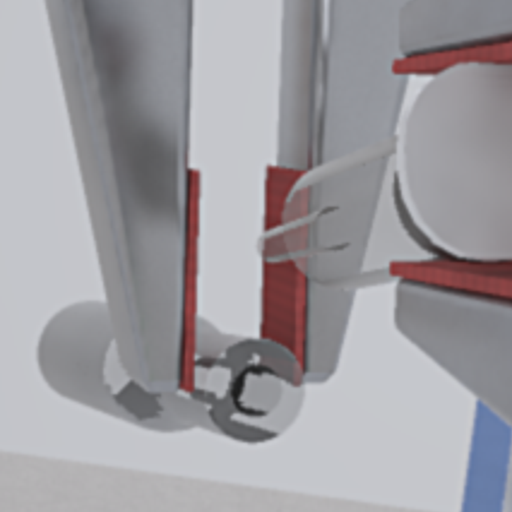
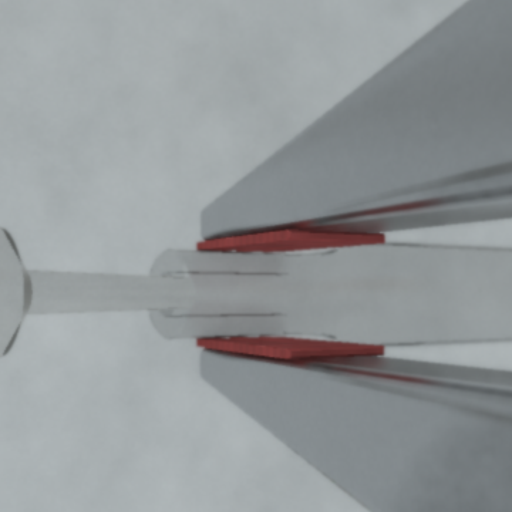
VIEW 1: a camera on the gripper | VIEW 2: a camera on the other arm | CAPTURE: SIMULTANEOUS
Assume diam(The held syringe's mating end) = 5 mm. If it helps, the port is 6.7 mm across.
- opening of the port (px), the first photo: (256, 390)
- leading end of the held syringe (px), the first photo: (271, 246)
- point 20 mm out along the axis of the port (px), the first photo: (311, 403)
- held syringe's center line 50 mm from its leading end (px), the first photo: (442, 197)
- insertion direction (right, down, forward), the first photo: [-0.48, 0.06, 0.88]
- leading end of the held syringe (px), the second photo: (187, 292)
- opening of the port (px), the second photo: (166, 294)
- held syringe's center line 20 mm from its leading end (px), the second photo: (36, 292)
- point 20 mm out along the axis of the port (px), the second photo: (33, 294)
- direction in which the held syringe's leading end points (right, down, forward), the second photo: [0.77, 0.00, 0.64]
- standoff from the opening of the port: 6.7 mm
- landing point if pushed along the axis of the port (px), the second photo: (232, 293)
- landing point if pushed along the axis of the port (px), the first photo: (255, 247)
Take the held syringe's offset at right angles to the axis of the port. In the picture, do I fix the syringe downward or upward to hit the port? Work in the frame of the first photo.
Fix it downward in the picture.
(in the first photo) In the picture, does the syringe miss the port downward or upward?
It misses upward in the picture.
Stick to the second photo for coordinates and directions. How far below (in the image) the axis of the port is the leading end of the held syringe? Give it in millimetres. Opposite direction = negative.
-0.2
